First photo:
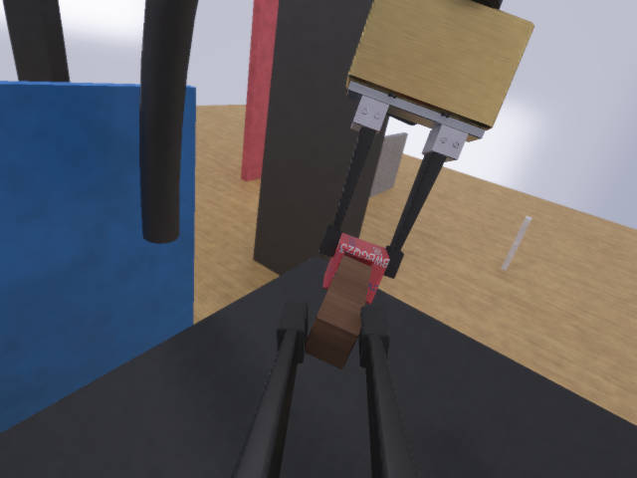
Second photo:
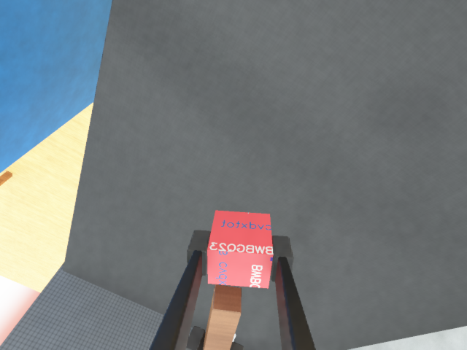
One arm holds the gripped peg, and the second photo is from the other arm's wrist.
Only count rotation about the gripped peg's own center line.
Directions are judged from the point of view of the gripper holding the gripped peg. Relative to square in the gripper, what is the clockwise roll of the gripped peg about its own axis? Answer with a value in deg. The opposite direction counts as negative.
18.9
